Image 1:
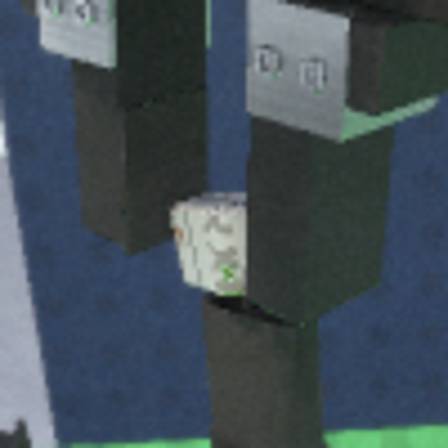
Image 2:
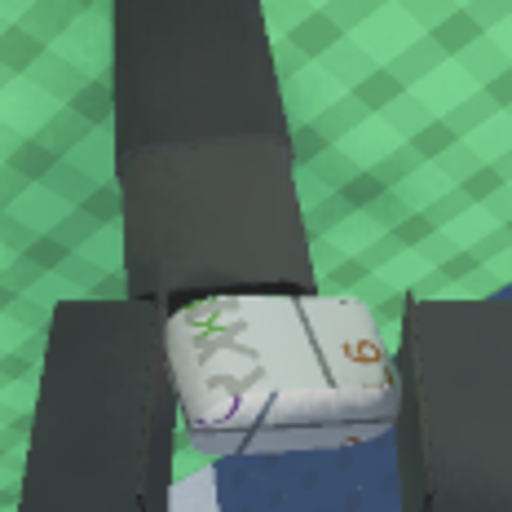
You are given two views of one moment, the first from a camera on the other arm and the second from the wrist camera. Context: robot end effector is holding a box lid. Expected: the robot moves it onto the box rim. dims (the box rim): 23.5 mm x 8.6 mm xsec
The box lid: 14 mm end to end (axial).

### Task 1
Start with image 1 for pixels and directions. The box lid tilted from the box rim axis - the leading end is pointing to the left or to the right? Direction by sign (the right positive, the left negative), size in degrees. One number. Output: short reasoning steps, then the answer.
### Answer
Leading end at (236, 280)
10 mm back along its center line: (225, 223)
If it were straight, that would be at (231, 224)
The difference has a component of 6.9 px to the left
At about 5.96 px/mm, that's 6.9 / 5.96 = 1.2 mm
Its back end leans asin(1.2 / 10) = 7° that way, so its leading end points to the right
So: +7

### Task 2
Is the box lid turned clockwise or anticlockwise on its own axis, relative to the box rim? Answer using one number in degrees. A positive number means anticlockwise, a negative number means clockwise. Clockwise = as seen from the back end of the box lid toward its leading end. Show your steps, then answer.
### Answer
Across its leading end, its midline runs from (203, 289) to (268, 271)
Matched to the box rim, that would run from (211, 290) to (260, 270)
So it's rolled about 22° clockwise
So: -22

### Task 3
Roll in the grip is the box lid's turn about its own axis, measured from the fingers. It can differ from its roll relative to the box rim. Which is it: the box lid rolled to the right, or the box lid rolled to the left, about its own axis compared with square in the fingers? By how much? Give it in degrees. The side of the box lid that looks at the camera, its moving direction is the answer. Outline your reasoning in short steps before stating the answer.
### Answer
Across its leading end, its midline runs from (203, 289) to (268, 271)
Square in the fingers, that would run from (211, 290) to (260, 270)
So it's rolled about 23° to the left
So: Left, 23°

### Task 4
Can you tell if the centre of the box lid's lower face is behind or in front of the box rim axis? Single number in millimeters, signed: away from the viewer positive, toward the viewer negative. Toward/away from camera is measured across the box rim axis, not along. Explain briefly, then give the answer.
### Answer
Image 1: leading end at (236, 280), box rim at (257, 307)
Image 2: leading end at (267, 329), box rim at (223, 307)
Let g be the gap along the axis, d the offset away from image 1's camera, and s the offset to the right in image 1
s ≈ -3.2 mm
In image 1 it looks 4.9 mm out along the axis: 0.93 g + 0.37 d = 4.9
In image 2 it looks 4.9 mm across the axis (right is positive): 0.68 d - 0.74 s = 4.9
Solving: g = 3.8 mm, d = 3.7 mm
So: +3.7

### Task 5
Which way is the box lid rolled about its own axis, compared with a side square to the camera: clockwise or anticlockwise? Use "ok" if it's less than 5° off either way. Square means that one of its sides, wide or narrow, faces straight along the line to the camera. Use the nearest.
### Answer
Anticlockwise

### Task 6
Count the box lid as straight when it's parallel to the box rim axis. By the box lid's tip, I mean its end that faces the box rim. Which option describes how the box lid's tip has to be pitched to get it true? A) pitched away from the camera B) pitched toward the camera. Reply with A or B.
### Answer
A
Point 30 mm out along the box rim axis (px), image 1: (244, 131)
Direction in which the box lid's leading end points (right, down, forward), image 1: [0.18, 0.94, 0.29]
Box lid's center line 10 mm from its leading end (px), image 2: (294, 396)
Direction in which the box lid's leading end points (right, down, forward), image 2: [-0.32, -0.71, 0.63]
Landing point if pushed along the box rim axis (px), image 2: (263, 305)
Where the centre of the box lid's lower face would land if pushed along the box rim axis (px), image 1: (238, 300)

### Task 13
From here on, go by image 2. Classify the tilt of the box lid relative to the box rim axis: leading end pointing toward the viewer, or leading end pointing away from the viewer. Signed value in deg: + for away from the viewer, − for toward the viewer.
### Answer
-2
